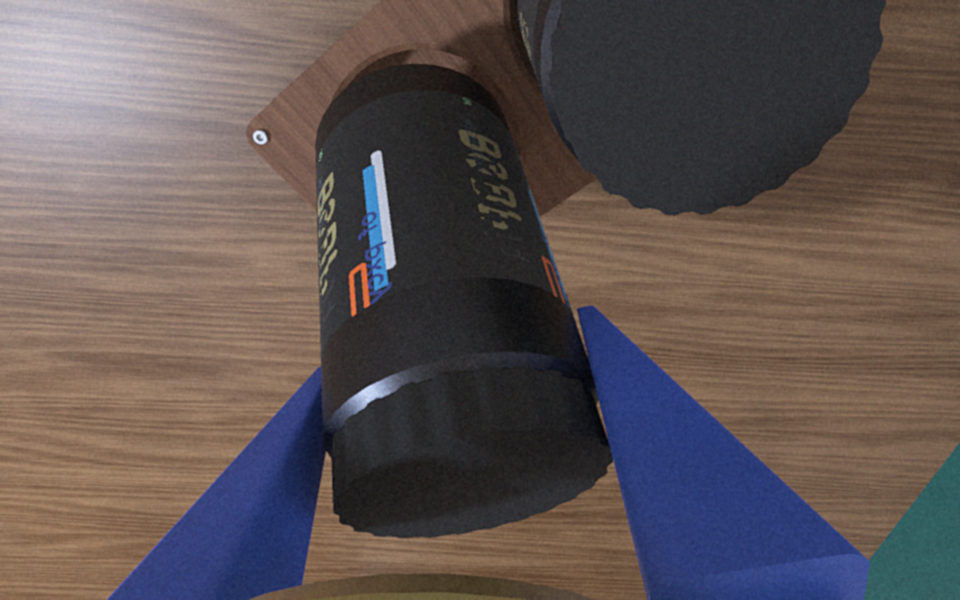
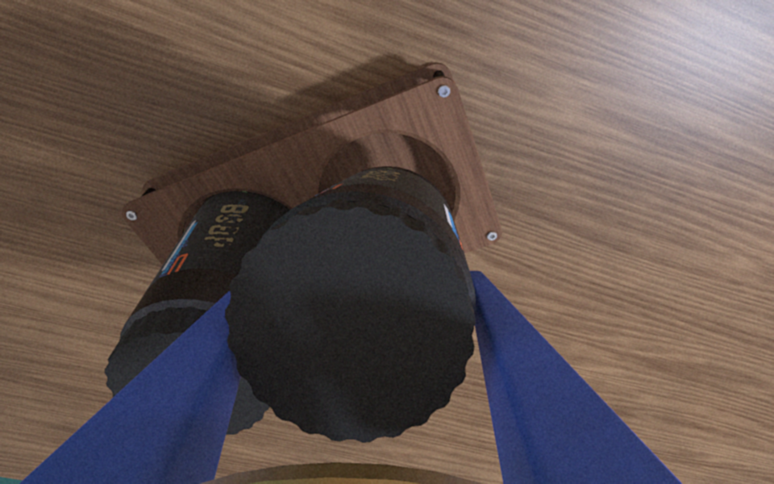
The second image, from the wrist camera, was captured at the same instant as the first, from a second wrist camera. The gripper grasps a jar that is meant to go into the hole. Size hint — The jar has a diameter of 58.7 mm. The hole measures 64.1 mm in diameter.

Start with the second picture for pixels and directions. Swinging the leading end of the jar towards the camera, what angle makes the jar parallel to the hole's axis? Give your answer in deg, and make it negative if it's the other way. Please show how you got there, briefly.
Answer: If it were straight, the jar would be seen about 33° from end-on
It's seen about 13° from end-on
Its tail end leans 33 - 13 = 20° closer to the camera, so its leading end points farther from the camera
Answer: +20
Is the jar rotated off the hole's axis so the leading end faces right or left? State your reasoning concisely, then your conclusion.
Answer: Leading end at (387, 232)
50 mm back along its center line: (375, 262)
If it were straight, that would be at (388, 309)
The difference has a component of 12.1 px left
At about 2.88 px/mm, that's 12.1 / 2.88 = 4.2 mm
Its tail end leans asin(4.2 / 50) = 5° that way, so its leading end points right
Answer: right
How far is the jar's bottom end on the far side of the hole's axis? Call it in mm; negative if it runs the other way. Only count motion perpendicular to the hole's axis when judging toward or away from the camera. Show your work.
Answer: The second picture: leading end at (387, 232), hole at (387, 200)
The first picture: leading end at (414, 148), hole at (426, 151)
Let g be the gap along the axis, d the offset away from the second picture's camera, and s the offset to the right in the second picture
s ≈ 0.2 mm
In the second picture it looks 14.3 mm out along the axis: 0.48 g + 0.88 d = 14.3
In the first picture it looks 0.1 mm out along the axis: 0.35 g - 0.81 d + 0.47 s = 0.1
Solving: g = 16.6 mm, d = 7.2 mm
Answer: +7.2
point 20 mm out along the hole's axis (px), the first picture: (421, 173)
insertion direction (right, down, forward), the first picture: [-0.01, -0.56, 0.83]
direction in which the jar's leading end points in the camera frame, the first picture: [-0.19, -0.79, 0.58]
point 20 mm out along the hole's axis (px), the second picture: (387, 222)
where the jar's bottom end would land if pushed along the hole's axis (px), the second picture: (387, 213)
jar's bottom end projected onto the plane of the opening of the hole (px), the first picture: (418, 131)
